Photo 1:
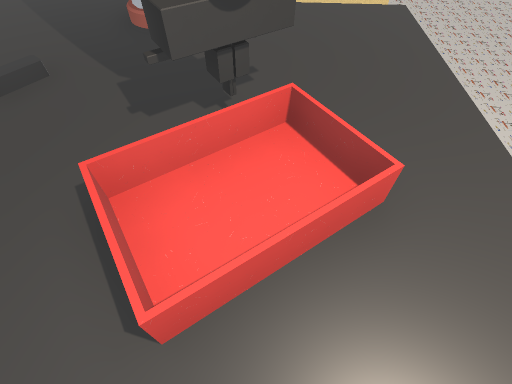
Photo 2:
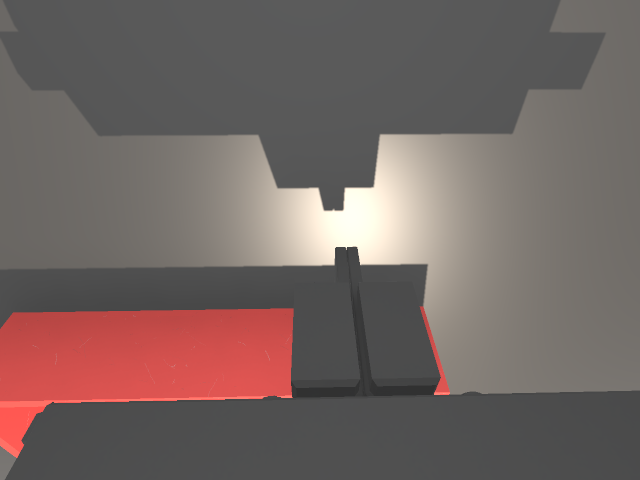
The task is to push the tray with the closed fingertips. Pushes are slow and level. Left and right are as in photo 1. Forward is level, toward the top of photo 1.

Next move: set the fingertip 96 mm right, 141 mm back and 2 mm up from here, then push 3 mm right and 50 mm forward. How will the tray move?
It slides, and turns counterclockwise by about 20° (seen from above).
